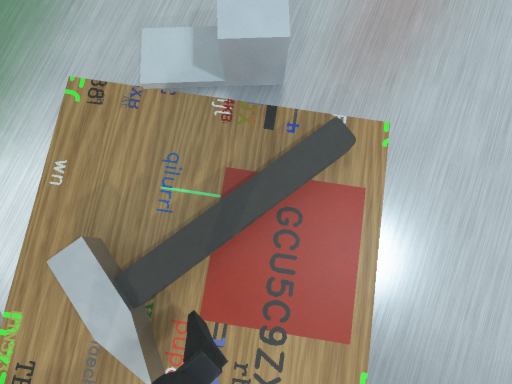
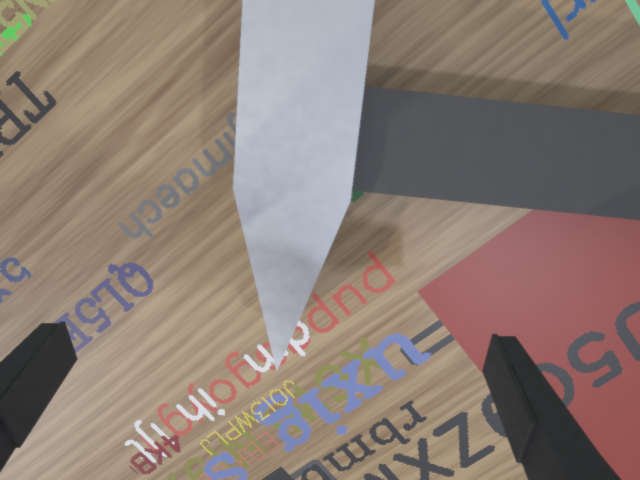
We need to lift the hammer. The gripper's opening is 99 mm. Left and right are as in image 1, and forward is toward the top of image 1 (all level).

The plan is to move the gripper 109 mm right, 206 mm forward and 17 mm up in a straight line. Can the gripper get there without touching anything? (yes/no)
yes
